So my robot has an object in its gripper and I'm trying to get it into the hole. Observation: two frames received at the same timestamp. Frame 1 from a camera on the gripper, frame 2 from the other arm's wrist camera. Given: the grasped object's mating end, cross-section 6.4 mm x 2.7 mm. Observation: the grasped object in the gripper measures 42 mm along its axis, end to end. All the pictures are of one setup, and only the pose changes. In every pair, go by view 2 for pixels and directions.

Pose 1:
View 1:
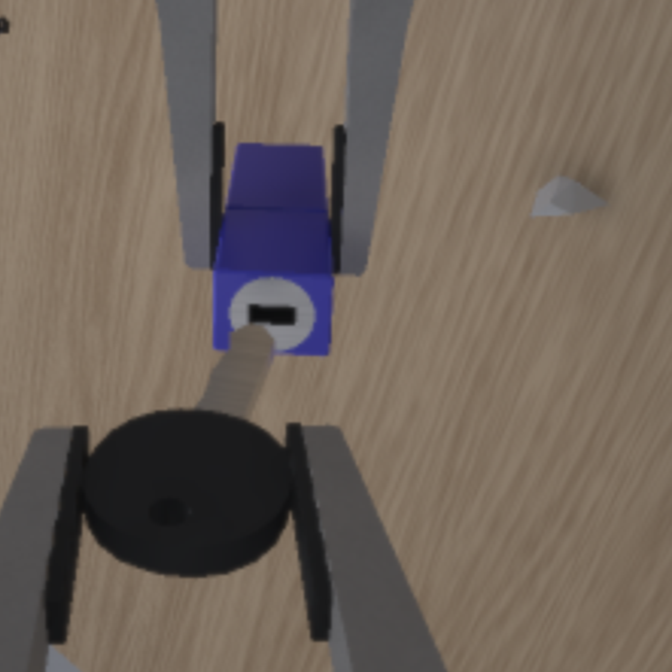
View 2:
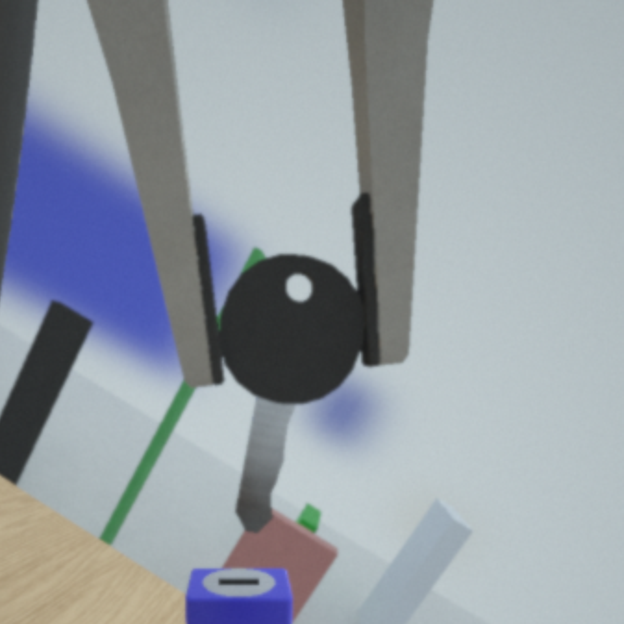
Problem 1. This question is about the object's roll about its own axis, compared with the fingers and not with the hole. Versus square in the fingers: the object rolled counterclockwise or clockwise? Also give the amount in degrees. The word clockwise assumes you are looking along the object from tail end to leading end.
0°
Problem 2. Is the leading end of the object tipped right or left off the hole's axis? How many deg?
10° left
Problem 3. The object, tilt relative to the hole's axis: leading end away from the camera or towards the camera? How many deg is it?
1° away
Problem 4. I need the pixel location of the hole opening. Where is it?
(238,582)
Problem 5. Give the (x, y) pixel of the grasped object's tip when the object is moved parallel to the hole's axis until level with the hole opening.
(250,589)

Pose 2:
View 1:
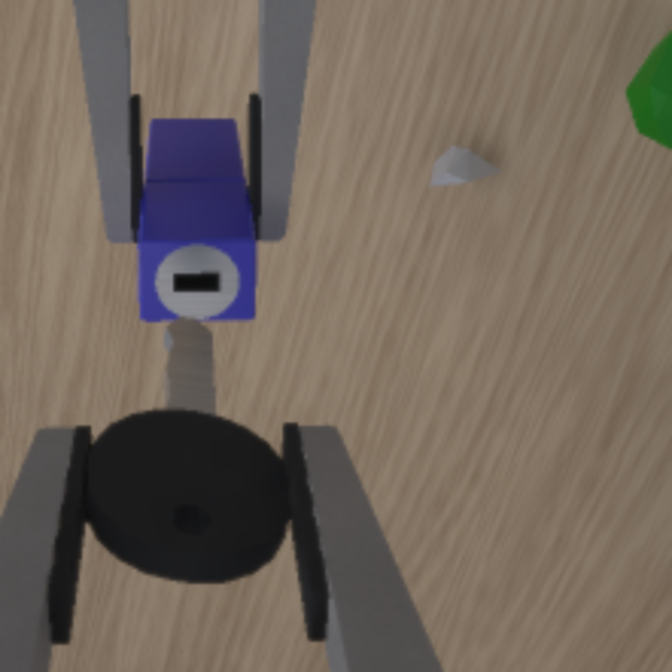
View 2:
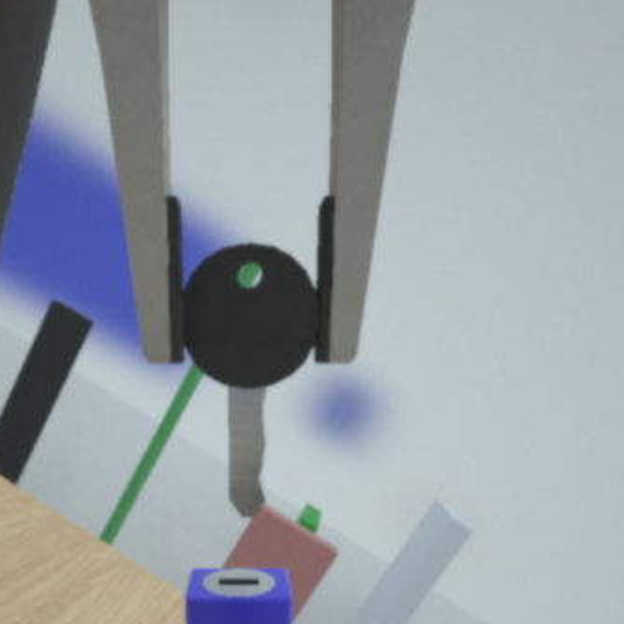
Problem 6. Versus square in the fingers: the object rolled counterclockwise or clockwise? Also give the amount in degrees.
9° clockwise
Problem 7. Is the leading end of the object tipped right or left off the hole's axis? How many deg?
0°
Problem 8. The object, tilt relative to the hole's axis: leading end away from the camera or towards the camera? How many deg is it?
0°
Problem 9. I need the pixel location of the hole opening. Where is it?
(238,582)
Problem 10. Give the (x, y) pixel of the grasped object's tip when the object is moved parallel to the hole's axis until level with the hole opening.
(248,581)

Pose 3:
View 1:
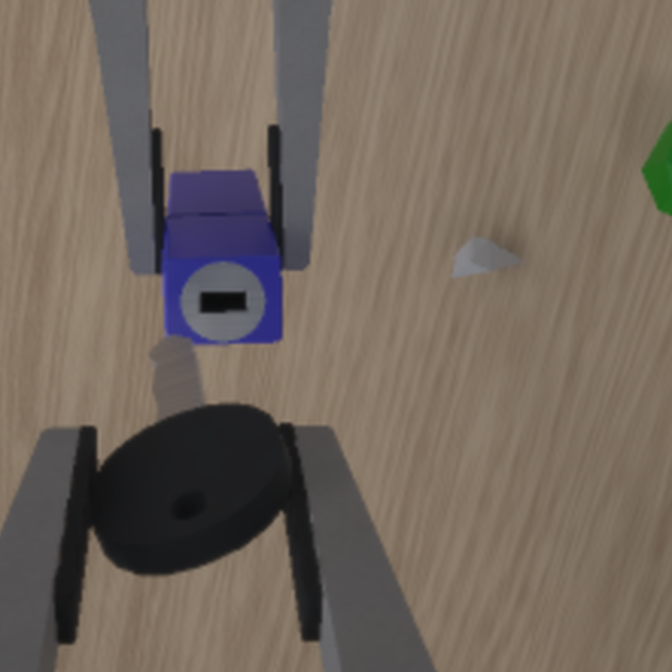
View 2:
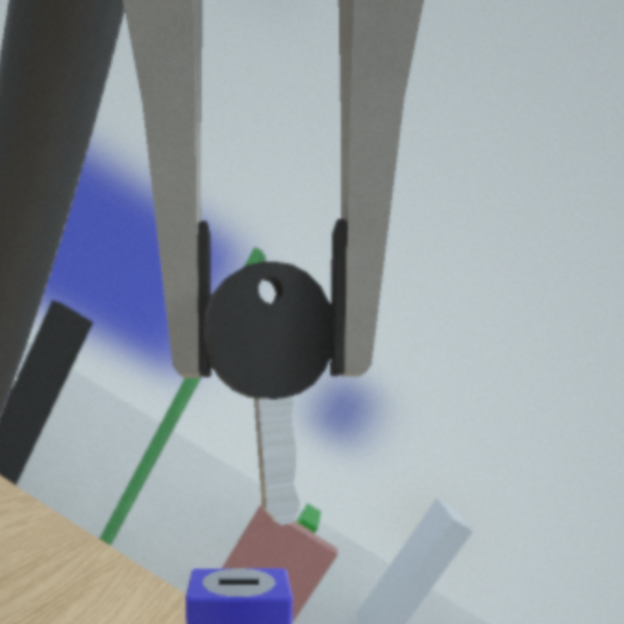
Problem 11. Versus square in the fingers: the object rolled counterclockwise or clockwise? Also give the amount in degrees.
19° counterclockwise
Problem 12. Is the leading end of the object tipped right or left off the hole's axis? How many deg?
5° right
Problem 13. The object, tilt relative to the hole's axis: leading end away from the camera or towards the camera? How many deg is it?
2° towards
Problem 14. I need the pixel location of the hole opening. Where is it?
(238,582)
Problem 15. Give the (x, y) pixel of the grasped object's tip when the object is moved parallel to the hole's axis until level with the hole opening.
(282,577)
